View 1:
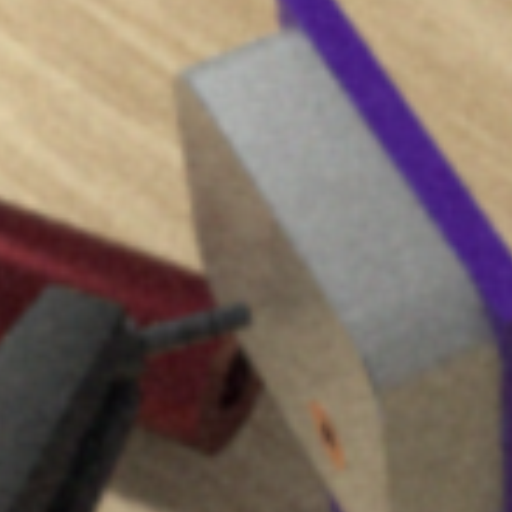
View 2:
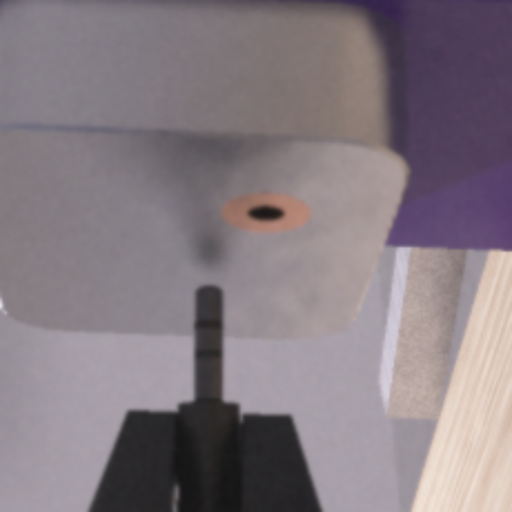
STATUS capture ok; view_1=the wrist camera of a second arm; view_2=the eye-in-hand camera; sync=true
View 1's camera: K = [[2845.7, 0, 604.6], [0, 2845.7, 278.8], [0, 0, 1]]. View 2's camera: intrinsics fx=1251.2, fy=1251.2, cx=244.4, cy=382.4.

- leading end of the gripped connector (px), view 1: (250, 313)
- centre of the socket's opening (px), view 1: (328, 435)
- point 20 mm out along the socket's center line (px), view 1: (177, 503)
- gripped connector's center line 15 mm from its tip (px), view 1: (131, 346)
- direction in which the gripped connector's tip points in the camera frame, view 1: [0.94, -0.27, 0.19]
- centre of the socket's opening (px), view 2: (266, 213)
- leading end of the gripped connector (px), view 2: (209, 287)
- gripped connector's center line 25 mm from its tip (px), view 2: (208, 498)
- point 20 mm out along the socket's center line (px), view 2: (263, 392)
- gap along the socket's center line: 1.6 mm
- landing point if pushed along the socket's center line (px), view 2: (209, 274)
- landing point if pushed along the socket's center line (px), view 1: (262, 308)
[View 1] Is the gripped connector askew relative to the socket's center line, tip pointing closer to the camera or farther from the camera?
closer
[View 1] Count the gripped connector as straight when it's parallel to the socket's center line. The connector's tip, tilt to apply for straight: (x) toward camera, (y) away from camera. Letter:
y
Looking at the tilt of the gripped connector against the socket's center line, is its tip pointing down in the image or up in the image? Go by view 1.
down
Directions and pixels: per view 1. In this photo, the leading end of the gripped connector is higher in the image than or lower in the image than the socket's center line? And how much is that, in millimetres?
higher, 17.5 mm
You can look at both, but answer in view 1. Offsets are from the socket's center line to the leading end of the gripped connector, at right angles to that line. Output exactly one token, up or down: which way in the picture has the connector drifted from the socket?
up
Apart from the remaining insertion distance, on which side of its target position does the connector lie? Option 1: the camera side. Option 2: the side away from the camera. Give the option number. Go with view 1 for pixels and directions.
2
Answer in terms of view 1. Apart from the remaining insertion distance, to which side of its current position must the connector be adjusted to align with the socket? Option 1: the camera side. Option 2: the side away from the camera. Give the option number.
1
